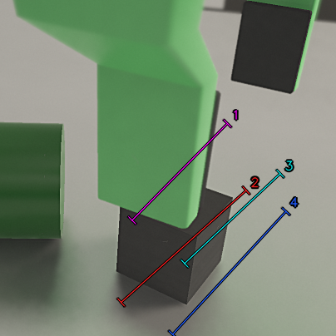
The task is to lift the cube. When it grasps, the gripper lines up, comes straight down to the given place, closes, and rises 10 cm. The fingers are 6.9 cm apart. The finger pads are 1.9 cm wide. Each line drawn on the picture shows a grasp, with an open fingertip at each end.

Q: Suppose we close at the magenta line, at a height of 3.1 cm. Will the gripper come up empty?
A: Yes
